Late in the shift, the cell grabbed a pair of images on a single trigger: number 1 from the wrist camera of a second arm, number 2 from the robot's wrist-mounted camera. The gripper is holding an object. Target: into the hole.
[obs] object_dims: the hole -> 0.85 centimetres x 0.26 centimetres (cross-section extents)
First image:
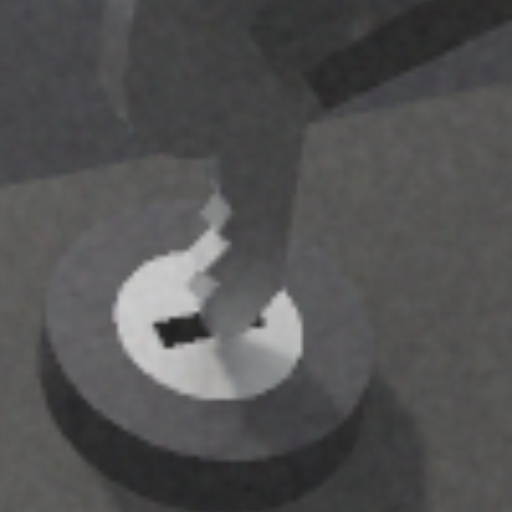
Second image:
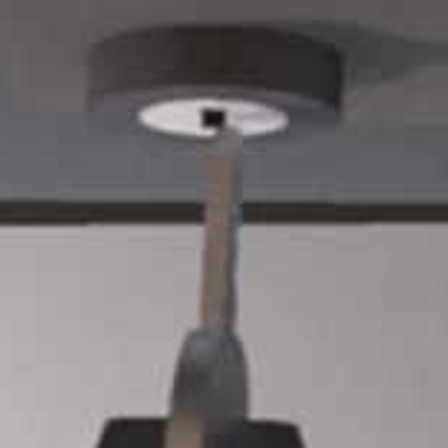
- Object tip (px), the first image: x=223, y=328
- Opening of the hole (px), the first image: x=209, y=324
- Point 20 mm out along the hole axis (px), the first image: x=240, y=124
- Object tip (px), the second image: x=229, y=129
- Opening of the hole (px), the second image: x=213, y=118
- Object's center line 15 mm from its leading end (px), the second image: x=220, y=285
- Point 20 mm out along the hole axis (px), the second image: x=207, y=325
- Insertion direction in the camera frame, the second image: [0.03, -1.00, 0.01]
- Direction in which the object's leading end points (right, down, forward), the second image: [0.06, -1.00, 0.01]
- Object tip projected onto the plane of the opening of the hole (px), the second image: x=229, y=117
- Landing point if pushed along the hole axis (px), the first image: x=221, y=339

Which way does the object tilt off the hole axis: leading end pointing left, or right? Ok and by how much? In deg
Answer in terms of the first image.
1° right

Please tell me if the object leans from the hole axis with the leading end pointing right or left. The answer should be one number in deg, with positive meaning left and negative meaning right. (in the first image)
-1

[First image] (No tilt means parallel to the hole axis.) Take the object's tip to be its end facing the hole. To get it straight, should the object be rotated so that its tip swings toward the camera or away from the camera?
Away from the camera

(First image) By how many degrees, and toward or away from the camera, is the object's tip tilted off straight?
2 degrees, toward the camera.

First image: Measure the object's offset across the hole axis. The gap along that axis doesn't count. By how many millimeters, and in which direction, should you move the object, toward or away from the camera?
1.1 mm away from the camera

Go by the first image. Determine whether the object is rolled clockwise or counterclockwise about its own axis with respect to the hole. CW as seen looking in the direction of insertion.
Counterclockwise

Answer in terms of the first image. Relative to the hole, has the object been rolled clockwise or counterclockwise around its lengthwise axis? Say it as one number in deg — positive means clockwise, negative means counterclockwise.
-10
